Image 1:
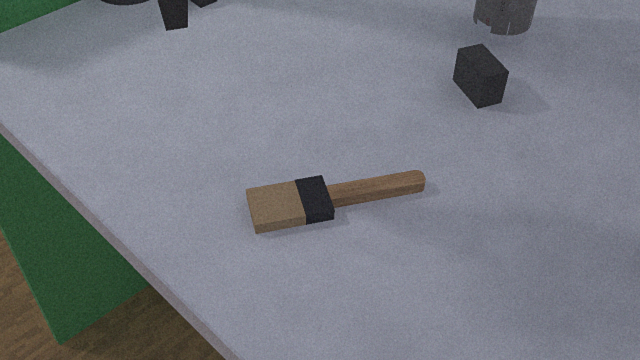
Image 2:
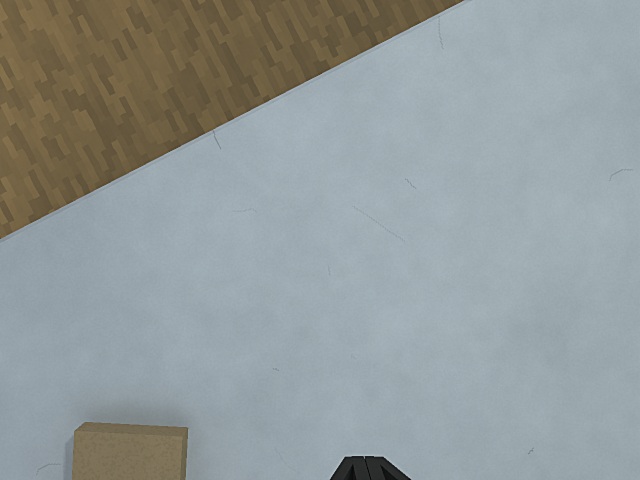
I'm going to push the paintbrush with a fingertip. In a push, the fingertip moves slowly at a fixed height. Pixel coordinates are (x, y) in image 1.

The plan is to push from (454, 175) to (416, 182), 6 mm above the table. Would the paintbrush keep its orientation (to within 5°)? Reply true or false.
true
